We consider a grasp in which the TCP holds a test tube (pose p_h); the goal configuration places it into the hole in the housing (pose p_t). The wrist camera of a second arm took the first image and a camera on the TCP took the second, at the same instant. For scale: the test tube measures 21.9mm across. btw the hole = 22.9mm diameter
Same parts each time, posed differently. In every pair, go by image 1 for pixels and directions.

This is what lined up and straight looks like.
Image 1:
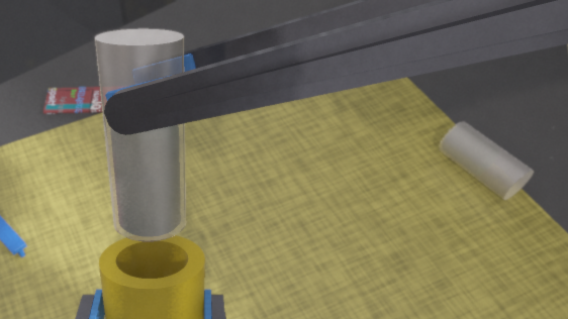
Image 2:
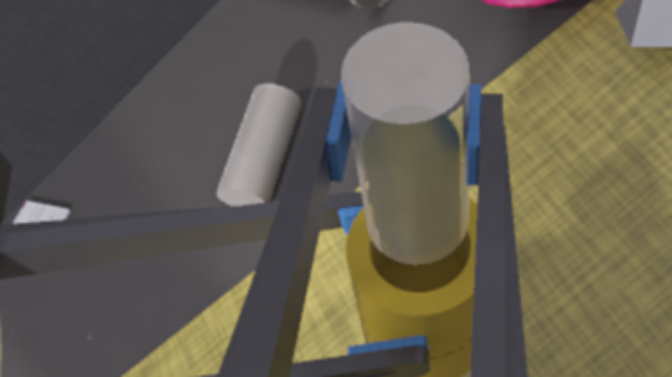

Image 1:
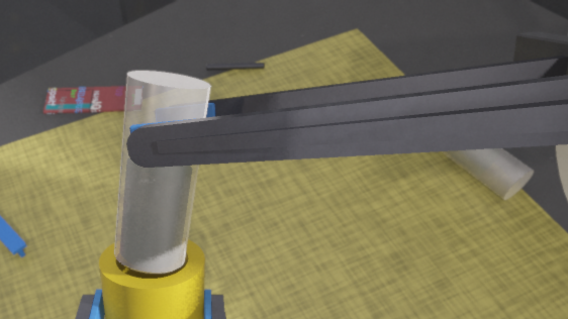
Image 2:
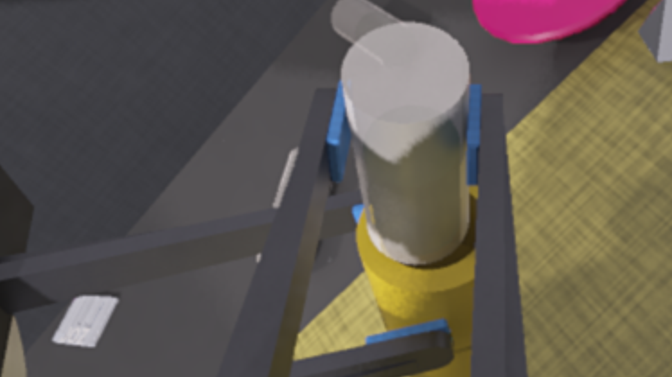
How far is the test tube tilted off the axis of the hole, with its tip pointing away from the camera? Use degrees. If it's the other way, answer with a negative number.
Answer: -4

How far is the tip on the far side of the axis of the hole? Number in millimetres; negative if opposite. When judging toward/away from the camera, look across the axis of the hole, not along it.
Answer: -2.8
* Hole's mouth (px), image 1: (152, 258)

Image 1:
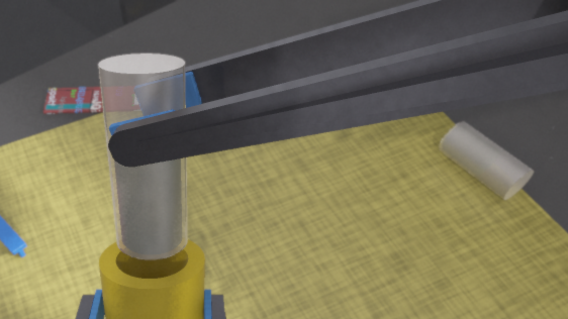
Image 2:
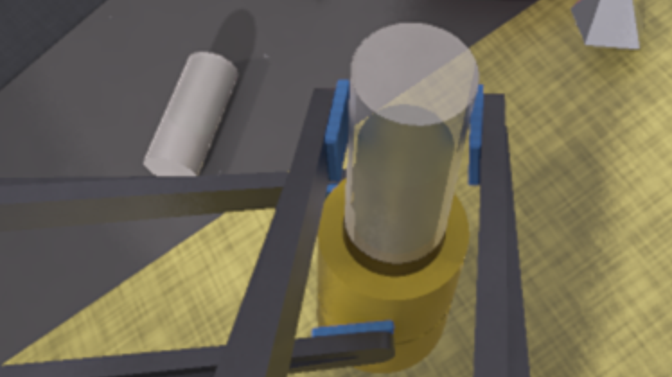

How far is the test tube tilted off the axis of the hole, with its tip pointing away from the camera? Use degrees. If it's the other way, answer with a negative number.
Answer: 0

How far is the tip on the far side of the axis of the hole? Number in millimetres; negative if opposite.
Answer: -0.1
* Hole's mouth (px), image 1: (152, 258)

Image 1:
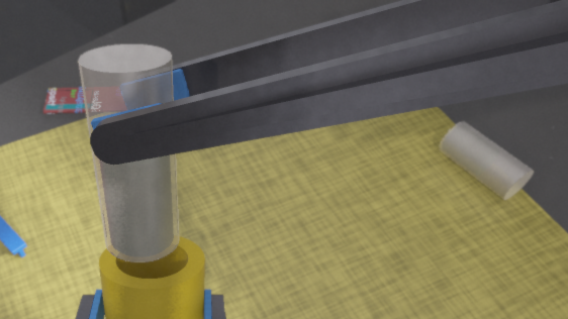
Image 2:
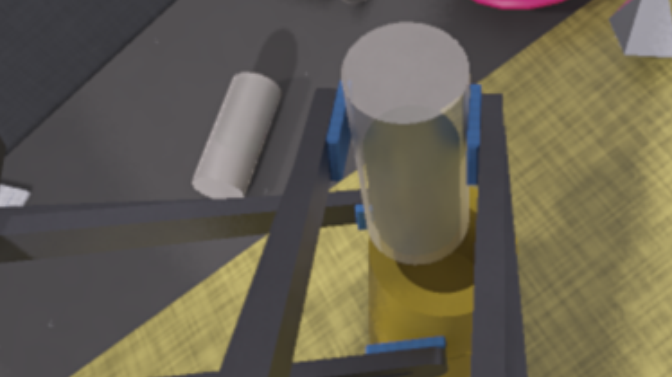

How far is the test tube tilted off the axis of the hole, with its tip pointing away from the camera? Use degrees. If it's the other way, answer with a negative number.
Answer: 5

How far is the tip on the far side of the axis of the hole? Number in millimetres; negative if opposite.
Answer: -5.7
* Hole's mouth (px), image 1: (152, 258)

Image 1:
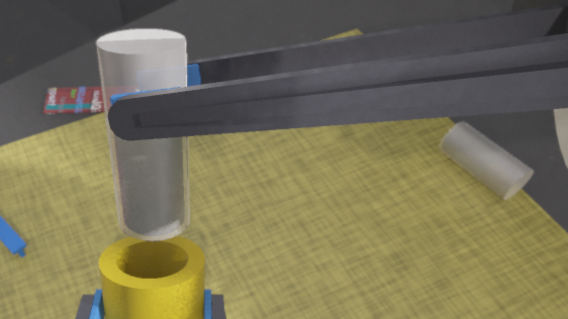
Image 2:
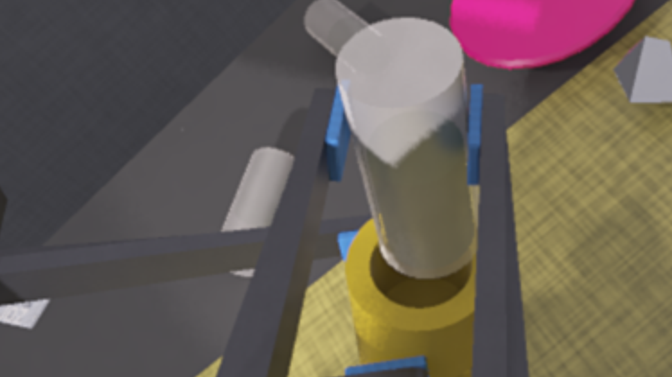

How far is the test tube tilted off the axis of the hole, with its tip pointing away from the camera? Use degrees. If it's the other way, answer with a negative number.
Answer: 5

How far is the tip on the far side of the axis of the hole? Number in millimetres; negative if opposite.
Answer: 2.3
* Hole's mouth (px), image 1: (152, 258)

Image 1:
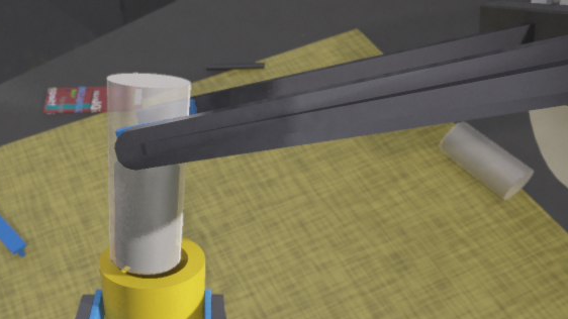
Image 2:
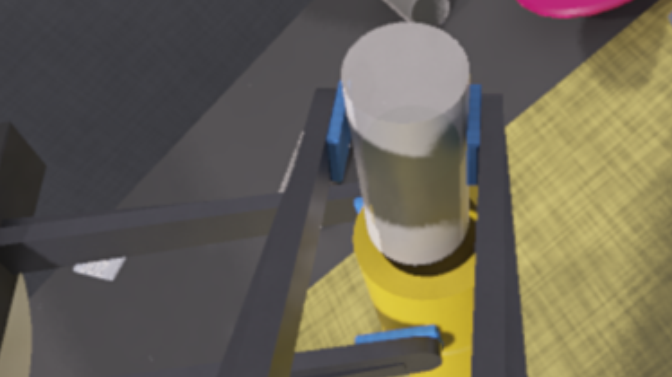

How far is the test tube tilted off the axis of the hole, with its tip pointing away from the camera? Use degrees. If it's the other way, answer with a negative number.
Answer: -5

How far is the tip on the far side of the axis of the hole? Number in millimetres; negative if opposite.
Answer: -2.2
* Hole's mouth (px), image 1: (152, 258)
